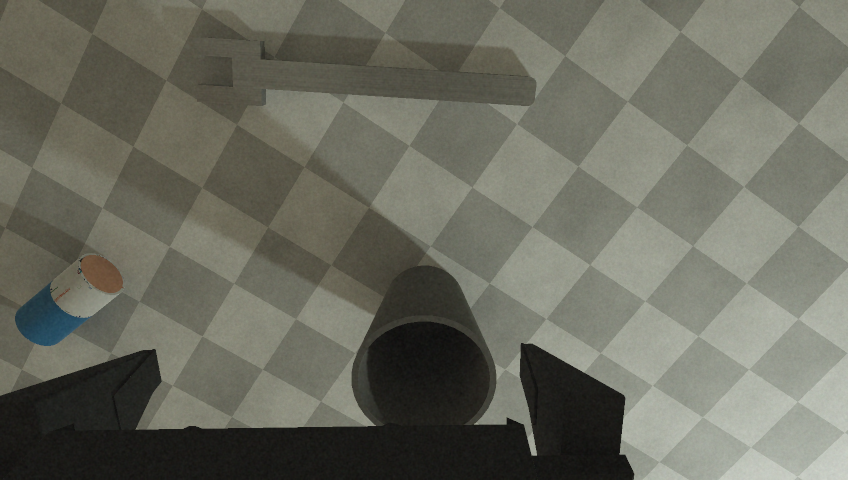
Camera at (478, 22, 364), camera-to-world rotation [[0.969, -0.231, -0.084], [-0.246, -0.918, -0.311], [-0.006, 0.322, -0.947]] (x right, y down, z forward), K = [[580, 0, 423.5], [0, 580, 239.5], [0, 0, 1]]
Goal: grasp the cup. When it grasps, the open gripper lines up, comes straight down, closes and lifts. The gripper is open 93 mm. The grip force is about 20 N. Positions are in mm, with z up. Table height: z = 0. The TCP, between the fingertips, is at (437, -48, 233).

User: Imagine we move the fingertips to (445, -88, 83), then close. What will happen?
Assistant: The fingers miss it, and close on air.

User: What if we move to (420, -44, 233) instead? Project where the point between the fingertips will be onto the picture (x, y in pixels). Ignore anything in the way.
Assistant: (271, 362)

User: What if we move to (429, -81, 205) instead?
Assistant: (357, 411)

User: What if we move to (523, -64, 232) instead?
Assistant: (679, 339)

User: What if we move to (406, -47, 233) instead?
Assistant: (223, 384)
